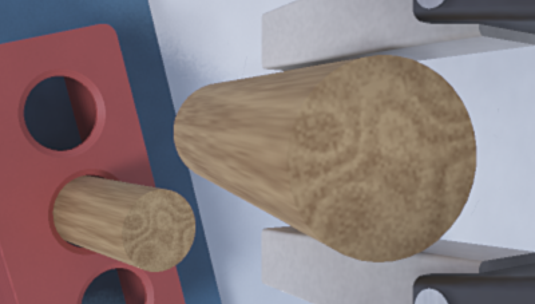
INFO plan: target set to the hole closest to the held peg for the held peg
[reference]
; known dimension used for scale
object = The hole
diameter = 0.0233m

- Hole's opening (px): (63, 113)
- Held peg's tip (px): (223, 132)
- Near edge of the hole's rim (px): (25, 112)
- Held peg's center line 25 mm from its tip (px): (250, 136)
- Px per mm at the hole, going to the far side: 3.2
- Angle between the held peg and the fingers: 22°
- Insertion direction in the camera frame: [-0.63, -0.04, 0.77]
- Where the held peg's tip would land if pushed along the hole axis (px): (79, 126)
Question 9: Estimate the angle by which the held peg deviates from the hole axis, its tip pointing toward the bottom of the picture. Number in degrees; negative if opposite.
-1
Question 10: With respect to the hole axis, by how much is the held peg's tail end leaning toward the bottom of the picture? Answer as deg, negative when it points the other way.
1
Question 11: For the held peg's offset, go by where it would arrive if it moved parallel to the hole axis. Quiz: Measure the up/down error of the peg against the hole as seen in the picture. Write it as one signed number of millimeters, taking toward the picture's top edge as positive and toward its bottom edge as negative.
-3.8 mm
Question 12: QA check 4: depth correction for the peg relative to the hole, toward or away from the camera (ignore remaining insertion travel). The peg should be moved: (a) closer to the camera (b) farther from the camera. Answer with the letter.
a
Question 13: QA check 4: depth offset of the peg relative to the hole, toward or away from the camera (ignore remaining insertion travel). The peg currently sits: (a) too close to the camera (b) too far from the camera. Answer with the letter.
b
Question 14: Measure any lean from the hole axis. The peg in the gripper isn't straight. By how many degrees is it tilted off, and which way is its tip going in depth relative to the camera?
22°, tip away from the camera
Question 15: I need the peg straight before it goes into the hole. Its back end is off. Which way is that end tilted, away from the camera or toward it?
Toward the camera.
